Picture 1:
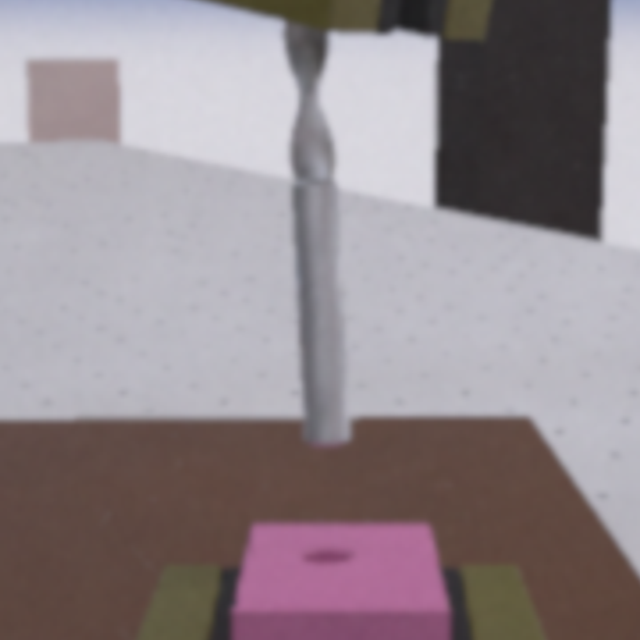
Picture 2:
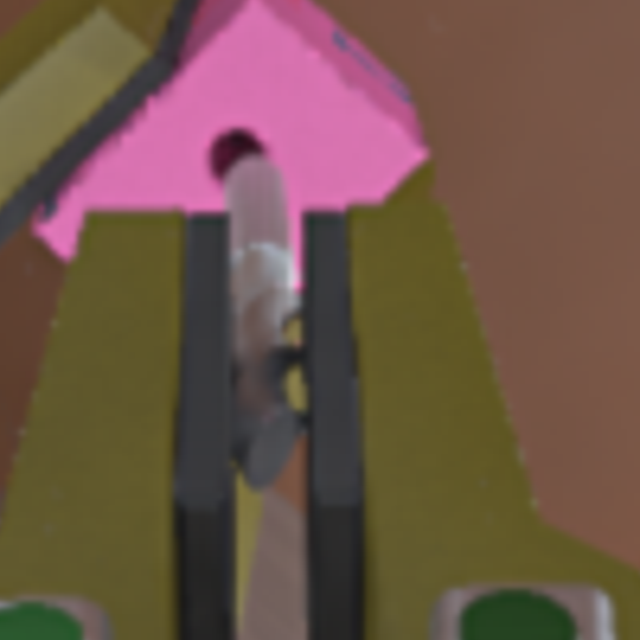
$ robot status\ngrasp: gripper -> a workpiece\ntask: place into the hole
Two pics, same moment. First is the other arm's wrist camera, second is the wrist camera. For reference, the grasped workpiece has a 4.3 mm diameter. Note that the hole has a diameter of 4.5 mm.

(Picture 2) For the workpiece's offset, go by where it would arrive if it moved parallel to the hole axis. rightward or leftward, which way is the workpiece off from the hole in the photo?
rightward
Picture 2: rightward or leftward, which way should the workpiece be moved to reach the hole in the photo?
leftward
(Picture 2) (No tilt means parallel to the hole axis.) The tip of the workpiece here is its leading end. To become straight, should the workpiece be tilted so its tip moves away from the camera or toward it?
It should be tilted so its tip moves toward the camera.
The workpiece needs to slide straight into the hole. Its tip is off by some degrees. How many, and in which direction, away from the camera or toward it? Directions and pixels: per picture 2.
4 degrees, away from the camera.
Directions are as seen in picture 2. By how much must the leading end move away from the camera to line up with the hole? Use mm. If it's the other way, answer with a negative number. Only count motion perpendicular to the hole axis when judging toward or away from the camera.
1.0
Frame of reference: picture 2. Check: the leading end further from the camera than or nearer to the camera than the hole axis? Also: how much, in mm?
Nearer, 1.0 mm
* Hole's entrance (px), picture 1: [326, 554]
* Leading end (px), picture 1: [327, 443]
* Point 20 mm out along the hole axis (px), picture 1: [326, 340]
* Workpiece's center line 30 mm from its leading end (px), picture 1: [310, 119]
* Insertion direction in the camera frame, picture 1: [0.00, 0.99, 0.10]
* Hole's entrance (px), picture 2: [237, 159]
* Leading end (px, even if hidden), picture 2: [255, 185]
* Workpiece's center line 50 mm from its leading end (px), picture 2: [269, 420]
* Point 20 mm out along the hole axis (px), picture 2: [241, 246]
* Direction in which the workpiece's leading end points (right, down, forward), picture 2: [-0.06, -0.04, 1.00]
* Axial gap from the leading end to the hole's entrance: 10.1 mm
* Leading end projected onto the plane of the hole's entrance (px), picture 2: [252, 145]
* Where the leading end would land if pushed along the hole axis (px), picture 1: [327, 548]
